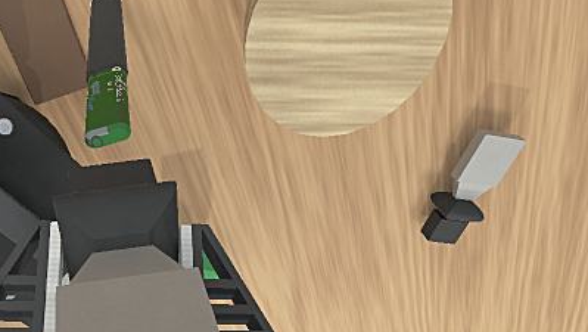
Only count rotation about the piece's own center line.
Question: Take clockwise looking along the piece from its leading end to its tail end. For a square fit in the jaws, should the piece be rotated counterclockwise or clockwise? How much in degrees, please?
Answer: counterclockwise, 7 deg
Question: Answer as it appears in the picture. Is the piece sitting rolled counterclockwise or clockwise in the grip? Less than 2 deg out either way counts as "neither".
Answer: counterclockwise
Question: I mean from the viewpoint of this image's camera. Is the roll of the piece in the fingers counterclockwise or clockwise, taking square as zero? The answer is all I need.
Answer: counterclockwise
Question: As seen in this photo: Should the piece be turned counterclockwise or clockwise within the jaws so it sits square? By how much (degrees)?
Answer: clockwise, 7 deg
